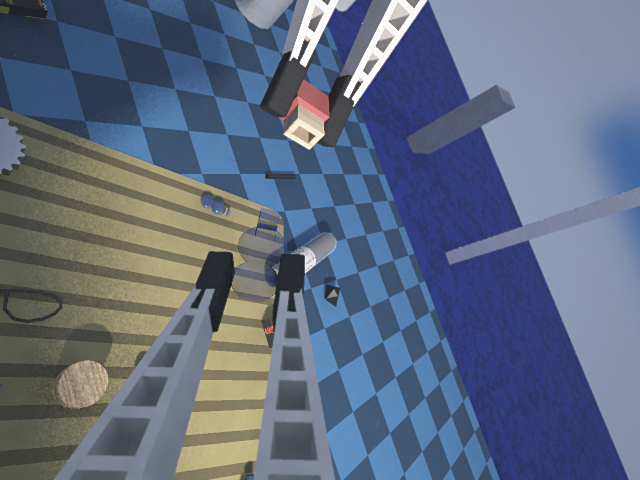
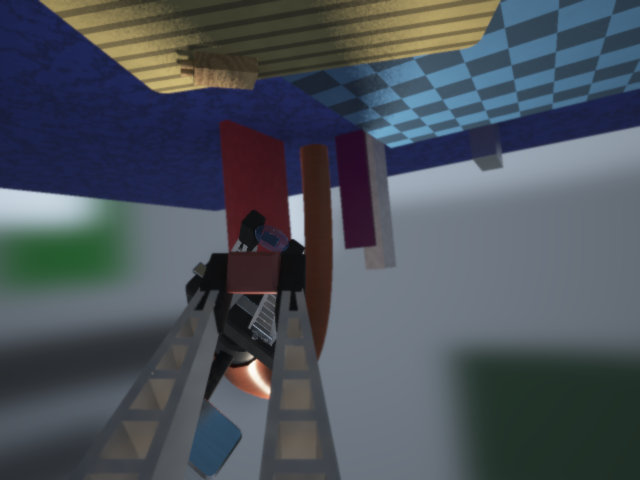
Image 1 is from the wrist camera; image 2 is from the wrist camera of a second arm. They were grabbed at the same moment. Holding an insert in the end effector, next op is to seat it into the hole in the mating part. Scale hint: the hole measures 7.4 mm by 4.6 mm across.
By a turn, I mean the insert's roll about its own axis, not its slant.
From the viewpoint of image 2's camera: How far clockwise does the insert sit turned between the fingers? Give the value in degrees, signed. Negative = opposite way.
-7
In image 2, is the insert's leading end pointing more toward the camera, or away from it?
toward
